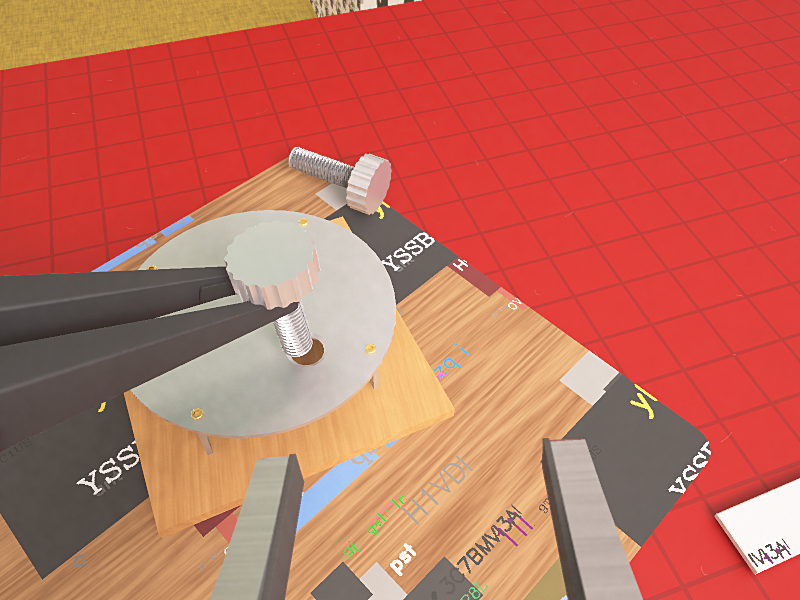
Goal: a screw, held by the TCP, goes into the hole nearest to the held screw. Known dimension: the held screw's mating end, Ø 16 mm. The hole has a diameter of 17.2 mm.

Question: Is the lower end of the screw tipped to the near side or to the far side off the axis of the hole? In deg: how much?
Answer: Near side, 2 deg
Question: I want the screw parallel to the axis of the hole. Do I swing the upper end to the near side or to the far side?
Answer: Near side
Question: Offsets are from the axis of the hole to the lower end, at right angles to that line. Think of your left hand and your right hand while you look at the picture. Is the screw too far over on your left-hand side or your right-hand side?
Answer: It's too far over on the left-hand side.
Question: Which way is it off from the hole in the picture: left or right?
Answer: Left
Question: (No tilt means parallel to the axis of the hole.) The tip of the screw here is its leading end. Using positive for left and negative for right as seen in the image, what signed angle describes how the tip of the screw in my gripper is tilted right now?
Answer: -4°
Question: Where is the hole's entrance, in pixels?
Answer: (306, 349)
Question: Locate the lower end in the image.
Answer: (297, 344)
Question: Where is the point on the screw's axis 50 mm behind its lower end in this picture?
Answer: (277, 278)
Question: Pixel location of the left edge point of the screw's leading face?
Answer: (282, 347)
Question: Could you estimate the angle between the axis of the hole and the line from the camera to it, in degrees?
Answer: 34 deg
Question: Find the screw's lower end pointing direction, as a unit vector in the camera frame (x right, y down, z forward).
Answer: [0.06, 0.63, 0.77]
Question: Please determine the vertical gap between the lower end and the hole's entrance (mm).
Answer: 6.8 mm
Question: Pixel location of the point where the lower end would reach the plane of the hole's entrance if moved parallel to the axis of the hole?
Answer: (298, 352)
